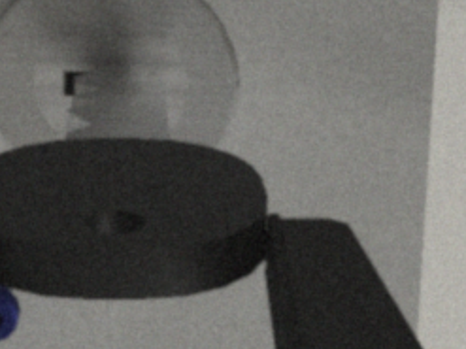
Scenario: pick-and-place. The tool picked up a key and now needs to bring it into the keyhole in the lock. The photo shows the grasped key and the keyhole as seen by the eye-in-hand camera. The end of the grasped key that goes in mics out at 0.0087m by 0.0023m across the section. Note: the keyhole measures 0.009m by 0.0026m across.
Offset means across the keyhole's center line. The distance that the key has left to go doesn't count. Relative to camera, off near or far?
Near

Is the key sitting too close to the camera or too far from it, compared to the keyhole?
Too close

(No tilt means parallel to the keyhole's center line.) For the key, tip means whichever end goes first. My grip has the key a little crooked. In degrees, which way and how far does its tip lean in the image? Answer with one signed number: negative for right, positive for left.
3°

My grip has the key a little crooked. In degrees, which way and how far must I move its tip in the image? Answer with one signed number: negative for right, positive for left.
-3°

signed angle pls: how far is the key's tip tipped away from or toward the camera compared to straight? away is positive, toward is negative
+11°

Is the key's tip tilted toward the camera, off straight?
No.
